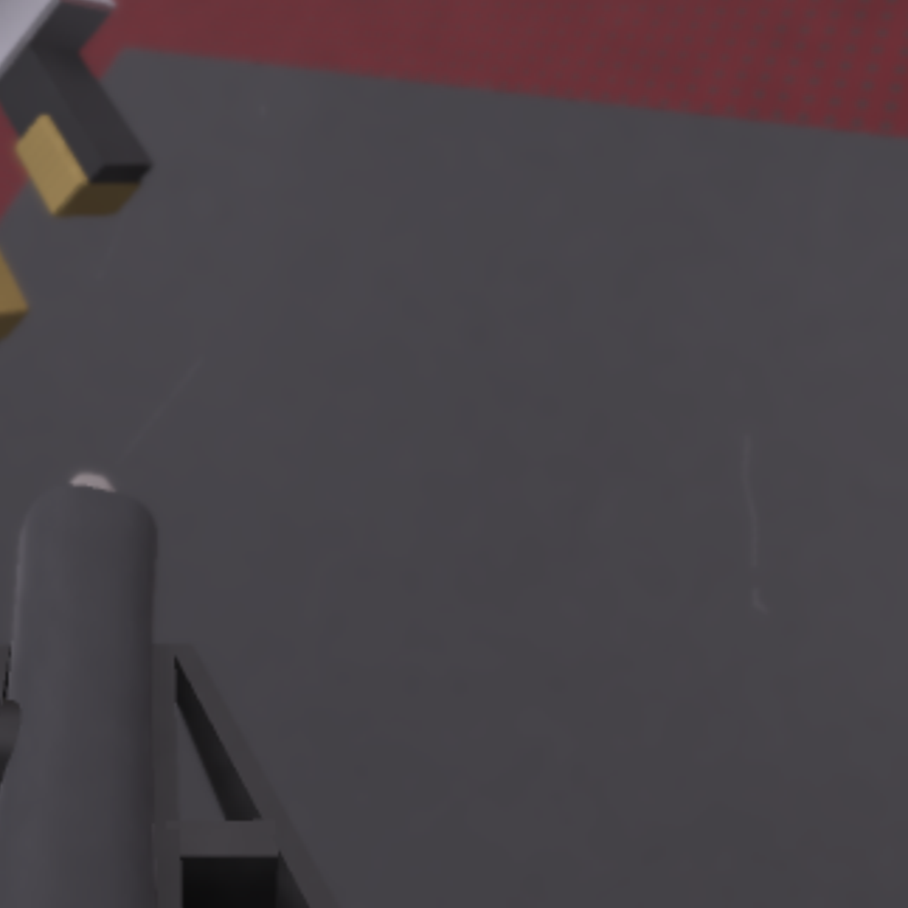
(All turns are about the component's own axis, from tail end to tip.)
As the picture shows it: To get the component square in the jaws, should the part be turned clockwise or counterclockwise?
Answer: Counterclockwise
